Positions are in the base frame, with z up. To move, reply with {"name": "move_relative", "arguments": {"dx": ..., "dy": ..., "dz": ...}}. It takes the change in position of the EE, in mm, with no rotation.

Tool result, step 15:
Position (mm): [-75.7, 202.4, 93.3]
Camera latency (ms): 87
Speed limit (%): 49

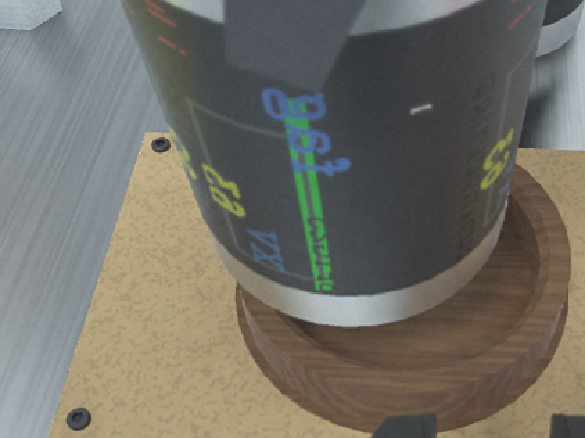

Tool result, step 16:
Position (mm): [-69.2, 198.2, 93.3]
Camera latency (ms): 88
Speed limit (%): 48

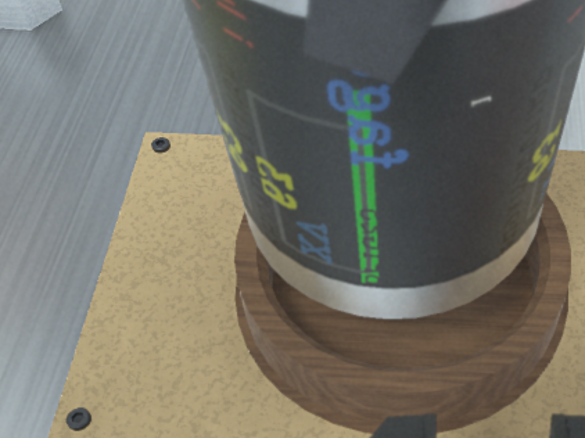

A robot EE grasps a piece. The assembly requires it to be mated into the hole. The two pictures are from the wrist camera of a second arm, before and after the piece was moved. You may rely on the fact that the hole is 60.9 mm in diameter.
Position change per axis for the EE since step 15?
[6.5, -4.2, 0.0]
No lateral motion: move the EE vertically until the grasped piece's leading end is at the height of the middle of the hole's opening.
{"name": "move_relative", "arguments": {"dx": 0.0, "dy": 0.0, "dz": -18.2}}
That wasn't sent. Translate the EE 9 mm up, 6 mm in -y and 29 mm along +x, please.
{"name": "move_relative", "arguments": {"dx": 29.0, "dy": -6.0, "dz": 9.0}}
